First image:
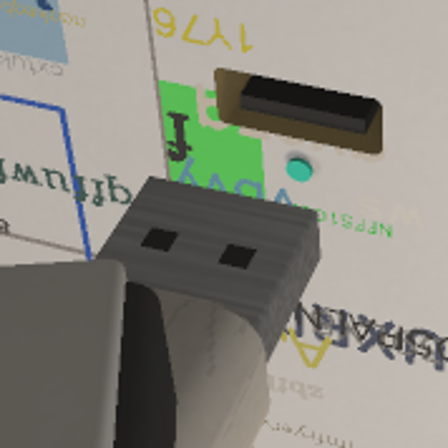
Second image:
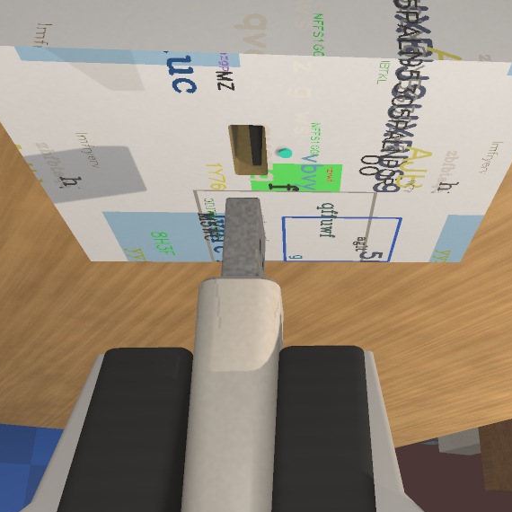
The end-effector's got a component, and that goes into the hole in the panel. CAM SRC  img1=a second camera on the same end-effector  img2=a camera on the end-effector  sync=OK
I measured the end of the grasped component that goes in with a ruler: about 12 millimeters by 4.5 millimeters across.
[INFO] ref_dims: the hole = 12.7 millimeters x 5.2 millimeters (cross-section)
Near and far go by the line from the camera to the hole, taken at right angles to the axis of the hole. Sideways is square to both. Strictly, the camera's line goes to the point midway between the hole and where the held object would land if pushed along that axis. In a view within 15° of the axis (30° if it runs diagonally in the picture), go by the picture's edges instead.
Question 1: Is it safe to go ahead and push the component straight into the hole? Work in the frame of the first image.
Yes. It's lined up and straight, so push it straight in.
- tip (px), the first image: (235, 215)
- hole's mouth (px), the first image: (297, 111)
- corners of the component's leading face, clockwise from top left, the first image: (149, 173), (319, 208), (322, 258), (157, 222)
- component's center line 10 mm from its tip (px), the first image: (174, 320)
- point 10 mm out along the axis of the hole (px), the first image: (246, 201)
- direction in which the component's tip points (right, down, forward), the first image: [0.33, -0.65, 0.69]
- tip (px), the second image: (246, 218)
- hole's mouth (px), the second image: (249, 151)
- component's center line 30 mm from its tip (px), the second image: (237, 432)
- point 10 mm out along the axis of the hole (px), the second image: (246, 209)
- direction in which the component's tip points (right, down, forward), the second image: [-0.03, -0.91, 0.42]
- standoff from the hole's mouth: 11.5 mm
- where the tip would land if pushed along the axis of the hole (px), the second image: (249, 152)
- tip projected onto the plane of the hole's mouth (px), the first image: (295, 111)
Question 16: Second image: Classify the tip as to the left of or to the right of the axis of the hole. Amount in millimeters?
right, 0.1 mm
